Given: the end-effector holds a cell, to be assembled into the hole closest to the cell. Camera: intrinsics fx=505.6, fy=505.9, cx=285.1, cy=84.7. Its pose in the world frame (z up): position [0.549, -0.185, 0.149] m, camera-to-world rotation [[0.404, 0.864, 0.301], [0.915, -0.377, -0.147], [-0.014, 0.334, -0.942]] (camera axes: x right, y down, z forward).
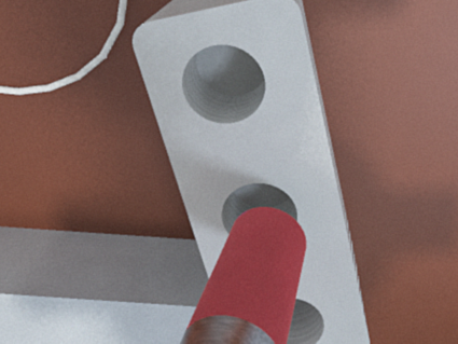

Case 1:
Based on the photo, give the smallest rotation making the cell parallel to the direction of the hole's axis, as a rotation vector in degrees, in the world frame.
[-8, 3, 0]
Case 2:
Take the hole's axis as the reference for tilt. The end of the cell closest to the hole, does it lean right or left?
It leans right.
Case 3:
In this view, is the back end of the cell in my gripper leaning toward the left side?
Yes
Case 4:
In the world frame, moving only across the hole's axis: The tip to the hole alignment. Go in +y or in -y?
-y
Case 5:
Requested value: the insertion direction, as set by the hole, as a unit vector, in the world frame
[0.00, 0.00, -1.00]
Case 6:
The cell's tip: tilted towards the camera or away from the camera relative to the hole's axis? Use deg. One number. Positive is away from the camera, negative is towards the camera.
-1
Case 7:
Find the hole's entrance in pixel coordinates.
[259, 216]
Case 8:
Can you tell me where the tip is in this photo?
[268, 239]
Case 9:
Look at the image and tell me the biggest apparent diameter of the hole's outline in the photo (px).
76
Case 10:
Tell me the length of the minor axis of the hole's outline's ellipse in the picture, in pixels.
65
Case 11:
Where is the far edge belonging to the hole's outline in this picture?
[256, 248]
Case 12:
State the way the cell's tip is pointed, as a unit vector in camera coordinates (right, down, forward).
[0.17, -0.34, 0.93]
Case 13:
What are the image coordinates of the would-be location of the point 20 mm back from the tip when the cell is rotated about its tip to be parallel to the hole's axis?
[264, 301]
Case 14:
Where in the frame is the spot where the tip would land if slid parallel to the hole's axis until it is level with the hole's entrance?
[270, 216]
